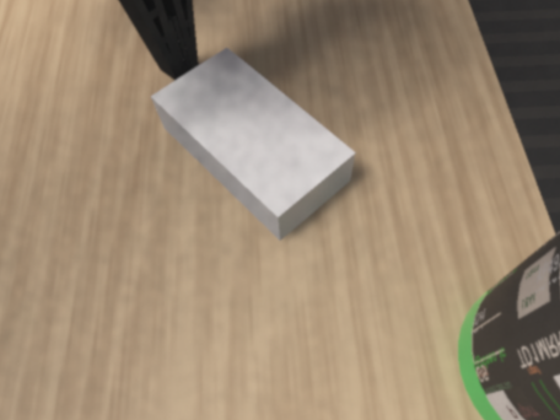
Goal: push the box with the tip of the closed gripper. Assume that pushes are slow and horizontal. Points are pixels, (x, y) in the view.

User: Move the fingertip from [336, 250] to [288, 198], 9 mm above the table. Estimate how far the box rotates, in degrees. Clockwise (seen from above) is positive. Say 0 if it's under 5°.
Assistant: 0
